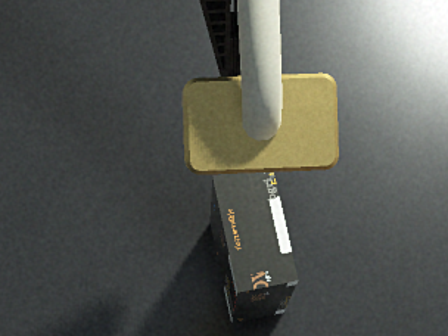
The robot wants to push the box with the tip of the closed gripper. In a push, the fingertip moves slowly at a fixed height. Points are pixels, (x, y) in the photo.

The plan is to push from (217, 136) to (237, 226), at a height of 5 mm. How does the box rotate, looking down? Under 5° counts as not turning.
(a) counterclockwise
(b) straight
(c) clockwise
b
